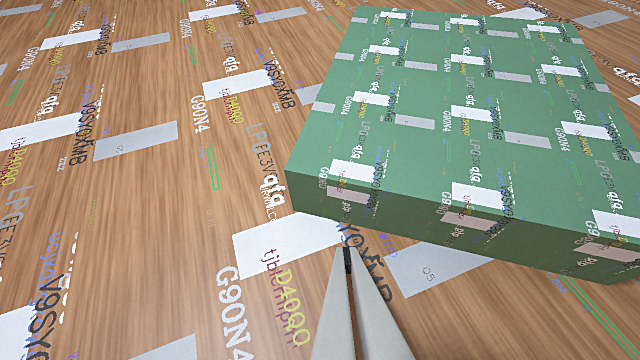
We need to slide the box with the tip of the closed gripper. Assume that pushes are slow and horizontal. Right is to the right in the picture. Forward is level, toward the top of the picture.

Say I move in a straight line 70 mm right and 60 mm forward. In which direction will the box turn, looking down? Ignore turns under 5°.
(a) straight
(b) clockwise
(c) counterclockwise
c

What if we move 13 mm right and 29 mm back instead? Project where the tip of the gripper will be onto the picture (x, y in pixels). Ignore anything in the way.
(372, 303)

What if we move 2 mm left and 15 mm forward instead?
(340, 227)
